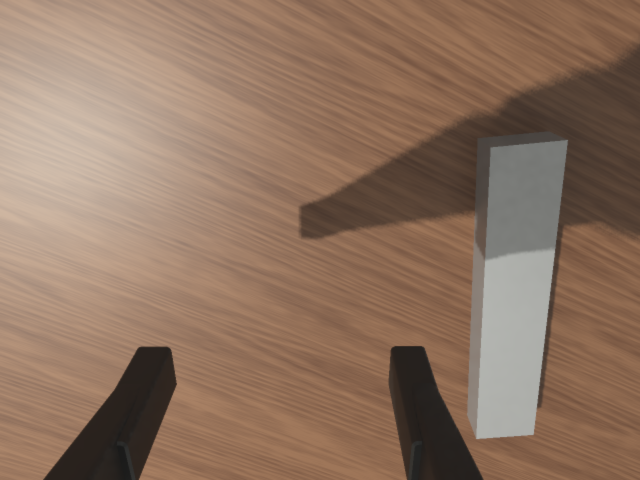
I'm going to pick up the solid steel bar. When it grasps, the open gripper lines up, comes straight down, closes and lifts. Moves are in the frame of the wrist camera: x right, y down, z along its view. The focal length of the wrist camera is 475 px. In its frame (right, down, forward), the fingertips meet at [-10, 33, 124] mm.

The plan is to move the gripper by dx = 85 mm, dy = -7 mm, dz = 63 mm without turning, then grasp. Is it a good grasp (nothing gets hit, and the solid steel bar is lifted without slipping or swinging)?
Yes

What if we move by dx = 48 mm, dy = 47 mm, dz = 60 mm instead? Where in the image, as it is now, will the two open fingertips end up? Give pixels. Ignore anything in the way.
[345, 446] and [490, 445]

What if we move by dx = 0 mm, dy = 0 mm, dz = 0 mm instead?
[175, 366] and [390, 365]

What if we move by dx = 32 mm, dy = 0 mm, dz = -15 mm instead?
[294, 384] and [539, 383]

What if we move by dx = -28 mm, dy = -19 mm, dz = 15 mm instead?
[96, 287] and [287, 287]

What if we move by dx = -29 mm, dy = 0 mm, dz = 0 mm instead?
[65, 366] and [279, 365]

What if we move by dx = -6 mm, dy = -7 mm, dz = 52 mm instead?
[201, 309] and [352, 308]

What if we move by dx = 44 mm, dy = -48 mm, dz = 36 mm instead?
[338, 195] and [504, 195]
